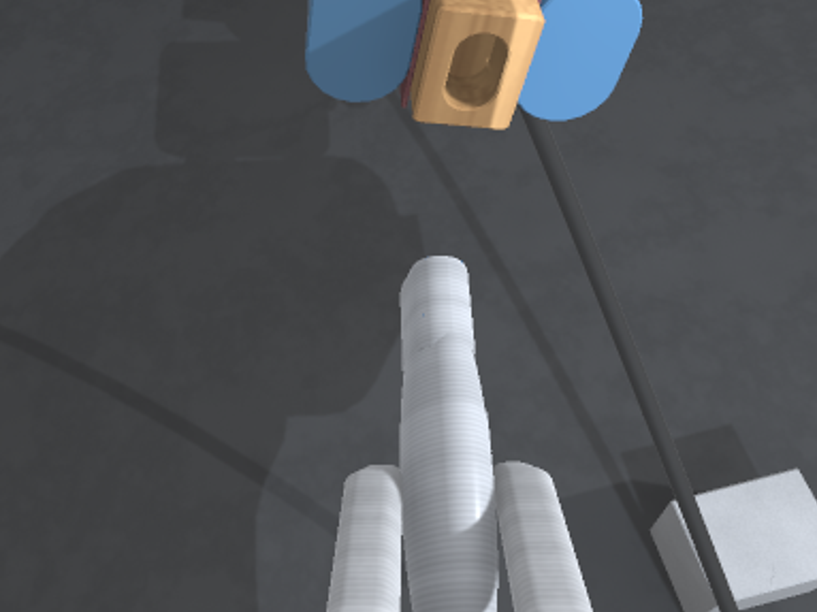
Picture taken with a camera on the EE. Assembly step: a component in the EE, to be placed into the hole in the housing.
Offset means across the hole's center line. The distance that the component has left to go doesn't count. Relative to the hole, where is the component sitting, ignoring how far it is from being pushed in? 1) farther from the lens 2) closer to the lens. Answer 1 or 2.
1
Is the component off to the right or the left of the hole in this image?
The left
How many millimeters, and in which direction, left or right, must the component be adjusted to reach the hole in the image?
9 mm, right
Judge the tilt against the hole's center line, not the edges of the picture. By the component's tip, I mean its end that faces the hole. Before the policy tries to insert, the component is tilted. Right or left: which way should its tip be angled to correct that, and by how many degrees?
Left, 3 degrees
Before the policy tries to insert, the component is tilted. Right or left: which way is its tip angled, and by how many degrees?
Right, 3 degrees
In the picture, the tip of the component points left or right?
right
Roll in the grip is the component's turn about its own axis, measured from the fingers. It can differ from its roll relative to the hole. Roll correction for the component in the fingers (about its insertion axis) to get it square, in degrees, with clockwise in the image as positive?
-17°
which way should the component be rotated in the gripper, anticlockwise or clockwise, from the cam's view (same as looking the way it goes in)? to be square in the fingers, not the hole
anticlockwise
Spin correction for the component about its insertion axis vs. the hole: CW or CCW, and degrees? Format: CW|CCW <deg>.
CCW 4
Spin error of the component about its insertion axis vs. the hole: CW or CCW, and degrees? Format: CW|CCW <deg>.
CW 4
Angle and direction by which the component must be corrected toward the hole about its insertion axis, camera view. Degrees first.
4° counterclockwise
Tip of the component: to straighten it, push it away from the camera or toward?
Away
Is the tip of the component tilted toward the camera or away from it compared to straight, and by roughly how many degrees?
Toward the camera, 10°
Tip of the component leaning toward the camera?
Yes
